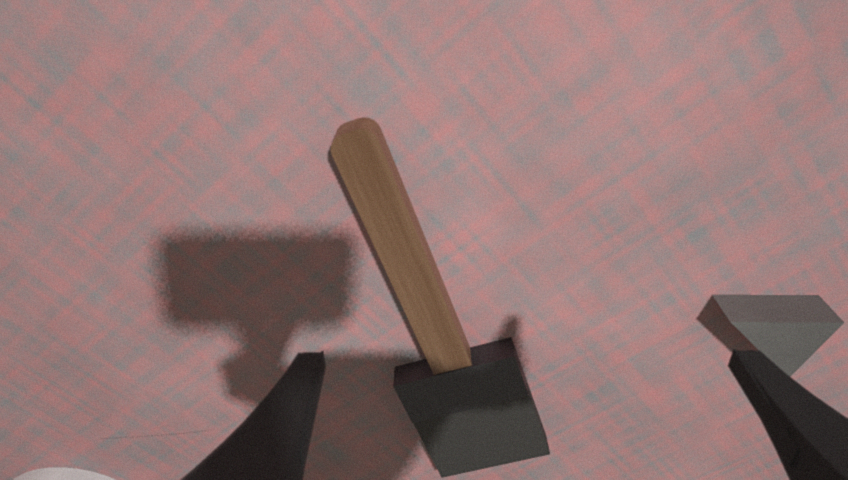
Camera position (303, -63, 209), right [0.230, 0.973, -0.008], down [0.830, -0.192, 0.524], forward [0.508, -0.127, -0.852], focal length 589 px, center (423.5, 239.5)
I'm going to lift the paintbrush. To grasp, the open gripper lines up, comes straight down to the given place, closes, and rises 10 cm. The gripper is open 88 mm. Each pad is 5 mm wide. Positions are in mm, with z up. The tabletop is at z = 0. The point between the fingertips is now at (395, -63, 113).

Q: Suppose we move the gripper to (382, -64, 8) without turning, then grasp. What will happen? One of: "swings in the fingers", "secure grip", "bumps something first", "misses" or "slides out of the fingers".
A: bumps something first

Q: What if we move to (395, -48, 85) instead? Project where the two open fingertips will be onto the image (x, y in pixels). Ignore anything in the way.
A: (395, 274) and (742, 272)

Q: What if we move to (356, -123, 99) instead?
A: (17, 230) and (419, 228)

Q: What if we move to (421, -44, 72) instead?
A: (434, 317) and (733, 316)

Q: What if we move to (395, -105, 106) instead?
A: (159, 369) and (530, 367)

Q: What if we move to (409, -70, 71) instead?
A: (341, 299) and (642, 297)

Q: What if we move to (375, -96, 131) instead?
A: (102, 382) and (586, 380)
